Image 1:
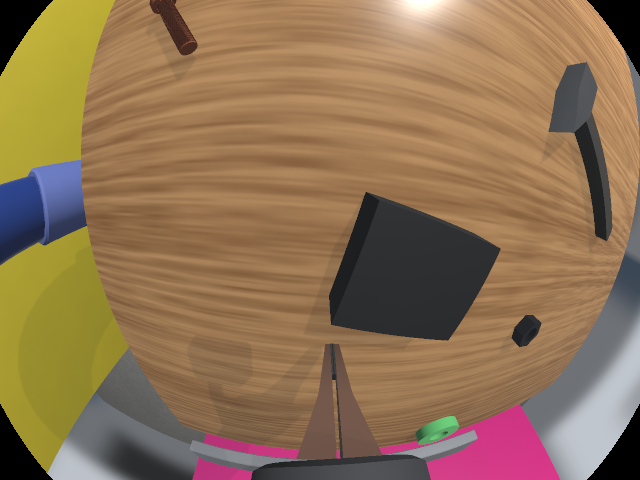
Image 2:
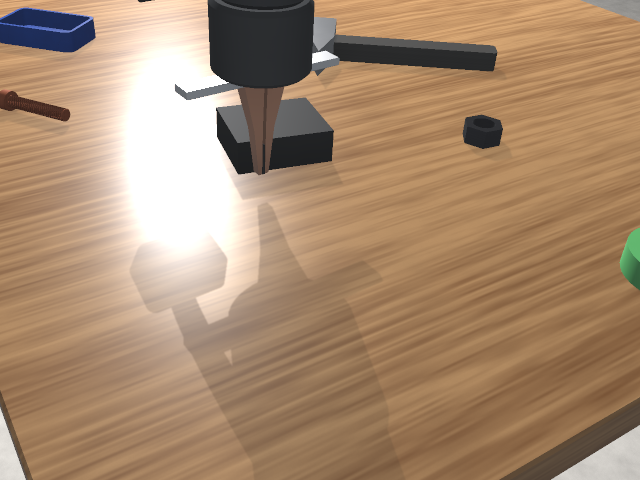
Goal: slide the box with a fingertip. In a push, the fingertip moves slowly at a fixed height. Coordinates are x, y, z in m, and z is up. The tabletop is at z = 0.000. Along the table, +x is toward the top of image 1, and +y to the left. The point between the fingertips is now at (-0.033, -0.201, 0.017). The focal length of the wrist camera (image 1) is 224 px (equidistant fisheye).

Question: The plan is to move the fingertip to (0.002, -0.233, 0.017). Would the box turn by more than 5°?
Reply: No.
